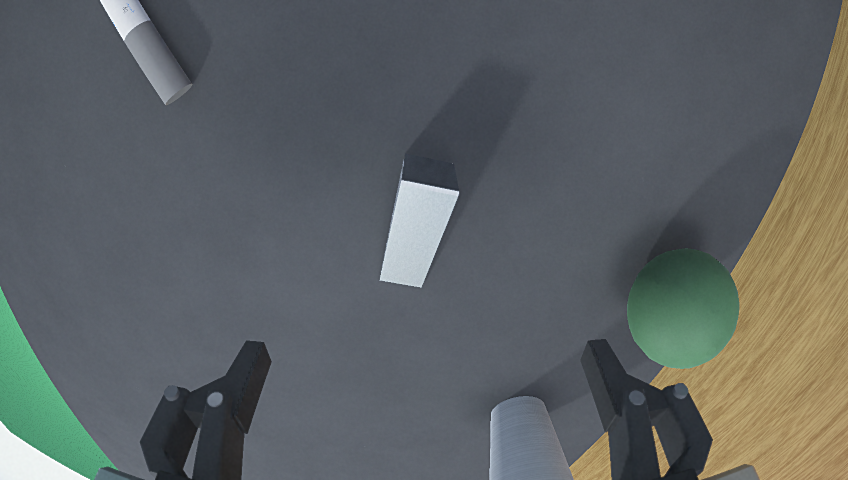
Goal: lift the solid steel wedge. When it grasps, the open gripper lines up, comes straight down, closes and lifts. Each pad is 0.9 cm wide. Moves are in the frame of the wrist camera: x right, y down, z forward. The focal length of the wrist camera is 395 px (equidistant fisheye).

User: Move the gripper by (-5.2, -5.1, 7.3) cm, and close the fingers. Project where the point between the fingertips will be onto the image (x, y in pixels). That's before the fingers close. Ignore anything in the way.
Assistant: (317, 206)

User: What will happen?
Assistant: A finger hits the solid steel wedge on the way in.
